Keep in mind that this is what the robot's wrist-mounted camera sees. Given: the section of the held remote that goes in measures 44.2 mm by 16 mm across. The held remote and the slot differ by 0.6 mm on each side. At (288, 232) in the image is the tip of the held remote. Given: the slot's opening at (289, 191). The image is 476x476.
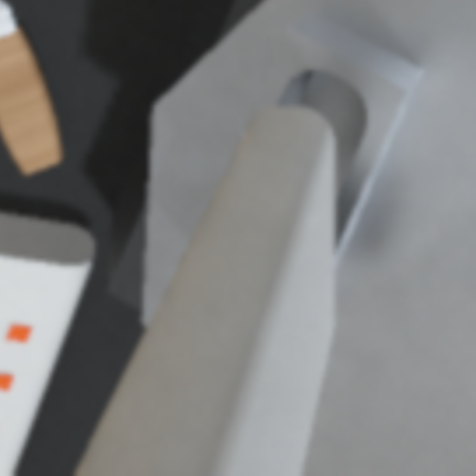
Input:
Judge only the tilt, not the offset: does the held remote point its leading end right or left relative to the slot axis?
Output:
left

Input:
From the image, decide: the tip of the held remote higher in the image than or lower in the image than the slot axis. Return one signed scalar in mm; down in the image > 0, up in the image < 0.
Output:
3.1

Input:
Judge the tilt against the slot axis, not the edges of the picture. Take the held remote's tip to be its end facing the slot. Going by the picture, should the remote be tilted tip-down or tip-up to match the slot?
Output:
tip-down

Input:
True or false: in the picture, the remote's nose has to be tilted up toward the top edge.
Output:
False

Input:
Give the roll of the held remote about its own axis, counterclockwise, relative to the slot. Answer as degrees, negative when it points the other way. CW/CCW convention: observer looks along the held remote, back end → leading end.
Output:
24

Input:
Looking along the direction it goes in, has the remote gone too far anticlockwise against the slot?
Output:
Yes

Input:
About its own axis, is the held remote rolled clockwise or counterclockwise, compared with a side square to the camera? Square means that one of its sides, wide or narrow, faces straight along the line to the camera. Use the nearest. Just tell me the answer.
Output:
counterclockwise
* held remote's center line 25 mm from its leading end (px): (258, 320)
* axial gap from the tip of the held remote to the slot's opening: 9.3 mm
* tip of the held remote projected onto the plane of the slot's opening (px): (306, 209)
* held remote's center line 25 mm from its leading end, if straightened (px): (232, 304)
